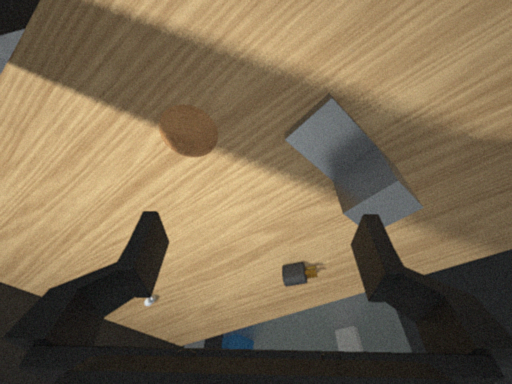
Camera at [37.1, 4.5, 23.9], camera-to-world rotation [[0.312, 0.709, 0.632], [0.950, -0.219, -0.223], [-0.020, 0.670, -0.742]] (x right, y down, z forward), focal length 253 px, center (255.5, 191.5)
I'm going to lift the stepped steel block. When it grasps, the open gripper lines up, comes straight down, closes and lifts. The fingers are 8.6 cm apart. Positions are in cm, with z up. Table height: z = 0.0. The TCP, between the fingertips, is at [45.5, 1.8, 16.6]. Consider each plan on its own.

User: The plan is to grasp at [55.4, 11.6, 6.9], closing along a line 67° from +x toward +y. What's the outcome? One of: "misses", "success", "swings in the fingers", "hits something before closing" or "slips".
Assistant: misses

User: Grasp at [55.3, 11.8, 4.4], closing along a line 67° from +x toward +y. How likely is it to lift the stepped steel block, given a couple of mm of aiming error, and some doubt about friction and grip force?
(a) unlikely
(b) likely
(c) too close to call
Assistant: a
